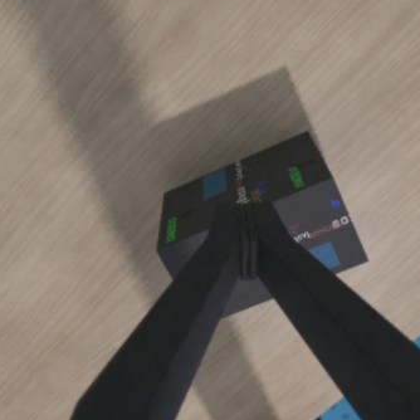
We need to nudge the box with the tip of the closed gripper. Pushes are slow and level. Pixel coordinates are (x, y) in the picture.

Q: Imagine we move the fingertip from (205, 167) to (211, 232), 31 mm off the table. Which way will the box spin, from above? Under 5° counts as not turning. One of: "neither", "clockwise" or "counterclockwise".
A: counterclockwise
